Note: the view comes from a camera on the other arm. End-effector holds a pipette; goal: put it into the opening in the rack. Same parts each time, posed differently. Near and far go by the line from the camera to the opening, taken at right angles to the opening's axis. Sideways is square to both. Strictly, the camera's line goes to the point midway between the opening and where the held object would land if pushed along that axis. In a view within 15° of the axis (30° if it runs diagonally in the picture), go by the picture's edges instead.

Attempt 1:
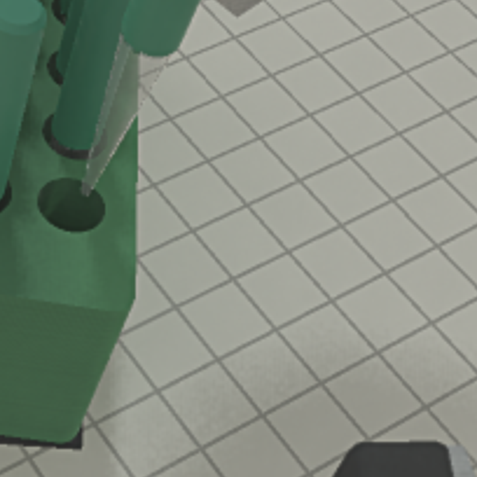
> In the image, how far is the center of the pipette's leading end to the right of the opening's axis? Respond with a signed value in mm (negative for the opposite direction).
1.5
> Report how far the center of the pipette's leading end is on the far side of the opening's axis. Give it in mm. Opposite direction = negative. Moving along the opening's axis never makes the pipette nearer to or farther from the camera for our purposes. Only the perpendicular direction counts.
3.4
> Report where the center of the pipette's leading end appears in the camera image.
(85, 191)
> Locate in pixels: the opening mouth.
(71, 204)

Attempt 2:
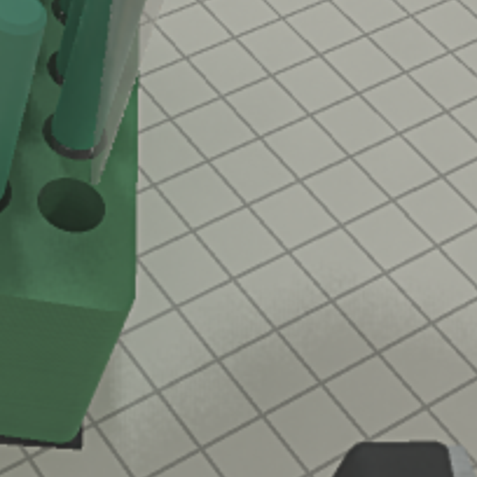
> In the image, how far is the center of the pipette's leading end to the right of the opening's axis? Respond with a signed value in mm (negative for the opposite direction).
2.3
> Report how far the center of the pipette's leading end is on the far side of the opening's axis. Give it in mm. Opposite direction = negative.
1.5
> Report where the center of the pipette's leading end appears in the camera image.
(93, 182)
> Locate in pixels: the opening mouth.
(71, 204)

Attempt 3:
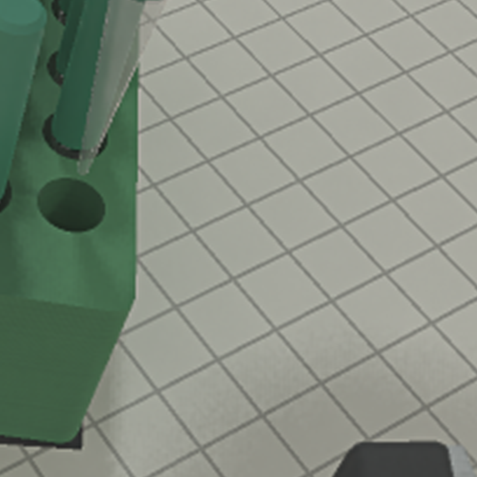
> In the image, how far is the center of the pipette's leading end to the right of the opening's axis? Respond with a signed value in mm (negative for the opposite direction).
0.0
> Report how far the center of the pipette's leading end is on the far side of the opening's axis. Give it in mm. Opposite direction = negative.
0.0
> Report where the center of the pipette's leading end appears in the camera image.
(82, 171)
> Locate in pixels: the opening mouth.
(71, 204)

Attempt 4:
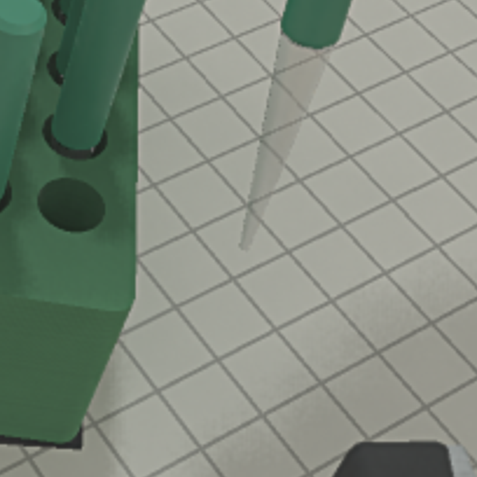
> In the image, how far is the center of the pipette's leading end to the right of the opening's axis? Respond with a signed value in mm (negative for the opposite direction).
29.0
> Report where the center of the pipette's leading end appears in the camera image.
(244, 247)
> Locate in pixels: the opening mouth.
(71, 204)

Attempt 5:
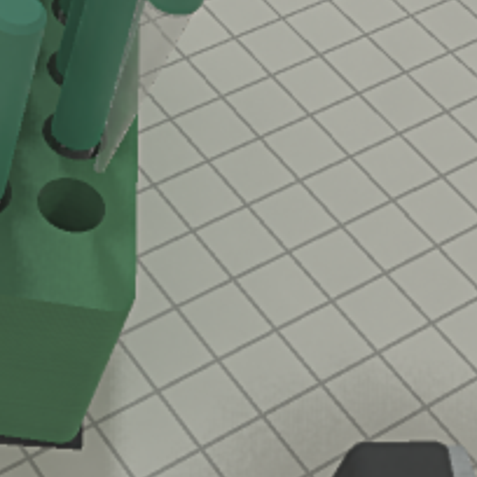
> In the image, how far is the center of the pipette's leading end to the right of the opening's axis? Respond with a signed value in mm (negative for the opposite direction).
2.4
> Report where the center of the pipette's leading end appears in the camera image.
(99, 168)
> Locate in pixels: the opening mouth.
(71, 204)

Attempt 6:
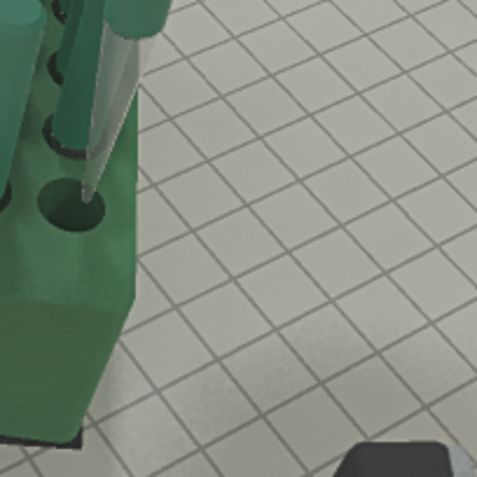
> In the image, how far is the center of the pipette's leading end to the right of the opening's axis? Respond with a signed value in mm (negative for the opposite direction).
2.0
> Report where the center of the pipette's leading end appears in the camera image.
(86, 198)
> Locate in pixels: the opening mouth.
(71, 204)

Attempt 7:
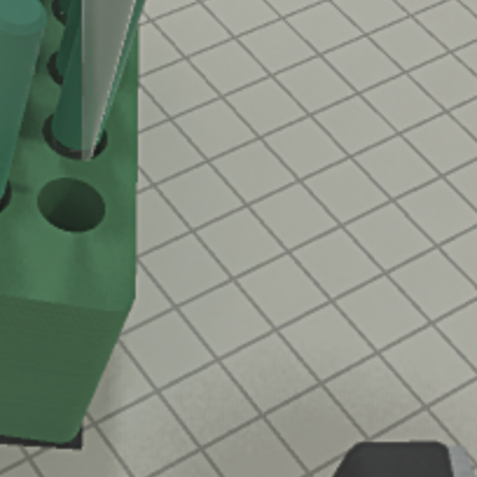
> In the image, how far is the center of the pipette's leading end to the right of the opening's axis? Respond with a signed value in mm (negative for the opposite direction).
-0.1
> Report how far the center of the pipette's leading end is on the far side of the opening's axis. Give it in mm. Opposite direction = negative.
0.0
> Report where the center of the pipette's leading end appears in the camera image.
(86, 157)
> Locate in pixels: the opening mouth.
(71, 204)

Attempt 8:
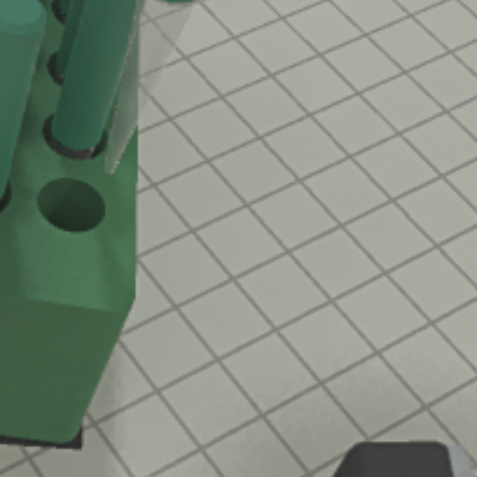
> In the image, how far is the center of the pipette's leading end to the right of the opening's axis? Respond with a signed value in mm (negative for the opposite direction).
3.9
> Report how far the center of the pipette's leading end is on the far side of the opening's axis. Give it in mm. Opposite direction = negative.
-0.1
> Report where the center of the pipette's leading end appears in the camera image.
(108, 169)
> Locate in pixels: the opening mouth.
(71, 204)
